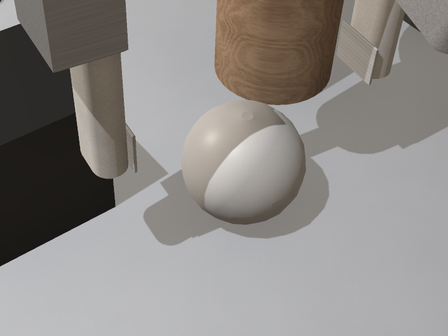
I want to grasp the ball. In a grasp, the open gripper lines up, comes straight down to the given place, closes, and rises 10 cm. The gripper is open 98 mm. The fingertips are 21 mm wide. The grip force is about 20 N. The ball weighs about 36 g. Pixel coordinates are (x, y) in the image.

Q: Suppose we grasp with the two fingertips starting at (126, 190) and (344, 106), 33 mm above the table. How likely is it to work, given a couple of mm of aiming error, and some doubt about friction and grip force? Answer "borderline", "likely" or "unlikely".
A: borderline
